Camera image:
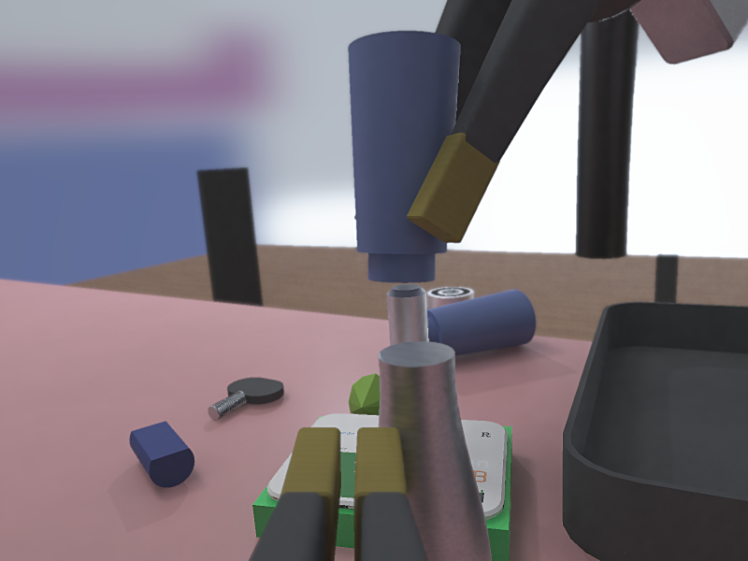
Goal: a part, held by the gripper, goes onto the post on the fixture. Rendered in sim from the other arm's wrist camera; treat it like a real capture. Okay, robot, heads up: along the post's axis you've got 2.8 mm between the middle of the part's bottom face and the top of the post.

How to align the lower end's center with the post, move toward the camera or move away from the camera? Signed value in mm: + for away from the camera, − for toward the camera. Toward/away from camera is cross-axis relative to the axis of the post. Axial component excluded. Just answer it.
0.6
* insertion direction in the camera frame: [0.07, 0.98, 0.21]
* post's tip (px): (406, 287)
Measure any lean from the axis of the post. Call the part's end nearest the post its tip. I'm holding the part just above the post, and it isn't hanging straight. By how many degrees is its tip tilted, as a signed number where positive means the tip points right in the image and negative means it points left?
-4°
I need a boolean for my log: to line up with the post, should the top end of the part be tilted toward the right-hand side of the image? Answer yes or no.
no
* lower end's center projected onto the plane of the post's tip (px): (401, 287)
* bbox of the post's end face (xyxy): [392, 284, 420, 290]
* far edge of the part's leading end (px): (401, 276)
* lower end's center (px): (401, 279)
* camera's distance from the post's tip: 19.3 cm
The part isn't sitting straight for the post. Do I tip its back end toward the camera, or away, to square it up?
Toward
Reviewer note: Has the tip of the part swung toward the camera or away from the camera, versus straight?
The tip has swung 6° toward the camera.
